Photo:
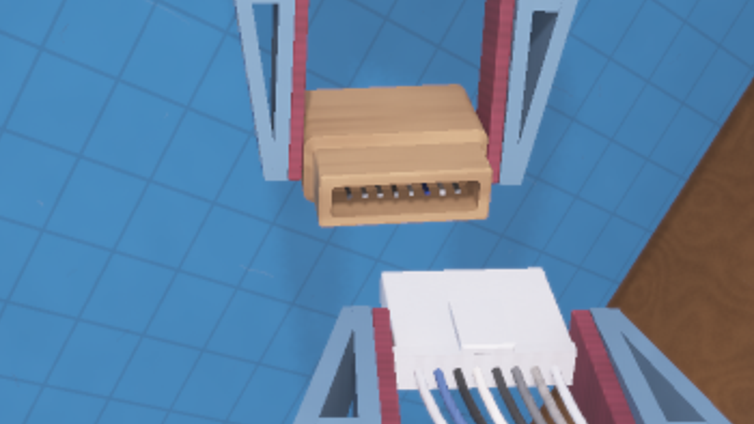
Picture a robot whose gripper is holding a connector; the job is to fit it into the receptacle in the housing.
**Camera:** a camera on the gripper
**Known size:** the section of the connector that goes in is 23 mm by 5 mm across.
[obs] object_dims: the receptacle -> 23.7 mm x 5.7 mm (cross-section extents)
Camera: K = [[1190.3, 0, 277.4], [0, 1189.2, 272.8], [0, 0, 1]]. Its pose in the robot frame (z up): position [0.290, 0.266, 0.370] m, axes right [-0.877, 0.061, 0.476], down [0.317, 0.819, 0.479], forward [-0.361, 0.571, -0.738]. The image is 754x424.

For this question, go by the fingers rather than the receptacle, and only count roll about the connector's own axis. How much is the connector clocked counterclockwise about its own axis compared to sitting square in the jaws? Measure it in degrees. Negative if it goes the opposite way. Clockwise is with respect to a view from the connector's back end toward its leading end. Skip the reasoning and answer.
0
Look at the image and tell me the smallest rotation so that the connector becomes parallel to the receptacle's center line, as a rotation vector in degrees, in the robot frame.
[-2, -2, 1]
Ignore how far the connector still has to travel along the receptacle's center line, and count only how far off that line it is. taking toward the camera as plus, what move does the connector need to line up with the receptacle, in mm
+1 mm
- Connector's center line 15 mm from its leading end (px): (479, 346)
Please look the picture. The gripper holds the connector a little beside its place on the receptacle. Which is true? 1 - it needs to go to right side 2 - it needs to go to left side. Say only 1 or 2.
2
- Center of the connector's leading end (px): (460, 283)
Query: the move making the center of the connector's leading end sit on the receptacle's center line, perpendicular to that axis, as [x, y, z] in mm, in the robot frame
[3.6, -0.3, -1.6]
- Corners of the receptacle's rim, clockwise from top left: (331, 187), (480, 180), (477, 211), (330, 217)
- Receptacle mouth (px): (405, 199)
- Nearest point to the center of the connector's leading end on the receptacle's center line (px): (433, 284)
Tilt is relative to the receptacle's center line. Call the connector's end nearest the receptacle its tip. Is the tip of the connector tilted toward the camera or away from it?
away
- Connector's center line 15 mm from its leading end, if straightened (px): (483, 348)
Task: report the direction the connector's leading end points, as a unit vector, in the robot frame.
[-0.44, 0.03, -0.90]
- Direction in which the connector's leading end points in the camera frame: [-0.04, -0.55, 0.84]
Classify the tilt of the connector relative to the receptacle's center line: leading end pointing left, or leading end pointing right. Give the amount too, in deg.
2° right
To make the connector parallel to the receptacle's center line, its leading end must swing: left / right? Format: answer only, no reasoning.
Left
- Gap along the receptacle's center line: 24 mm
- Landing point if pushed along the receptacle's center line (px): (430, 198)
